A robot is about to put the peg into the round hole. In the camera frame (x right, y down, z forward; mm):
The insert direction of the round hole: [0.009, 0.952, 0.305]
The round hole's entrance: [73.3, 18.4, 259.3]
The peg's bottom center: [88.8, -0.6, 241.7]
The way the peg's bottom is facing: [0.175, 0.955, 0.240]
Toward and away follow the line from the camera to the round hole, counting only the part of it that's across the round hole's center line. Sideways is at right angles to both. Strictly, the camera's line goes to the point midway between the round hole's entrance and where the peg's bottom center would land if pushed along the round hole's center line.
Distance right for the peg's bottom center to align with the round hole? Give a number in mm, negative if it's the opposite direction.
-18

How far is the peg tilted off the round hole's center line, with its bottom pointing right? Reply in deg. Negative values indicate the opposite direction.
+10

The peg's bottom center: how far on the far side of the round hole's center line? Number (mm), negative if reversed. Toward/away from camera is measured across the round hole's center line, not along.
-5

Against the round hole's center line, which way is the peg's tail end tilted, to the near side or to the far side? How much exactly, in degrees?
0°
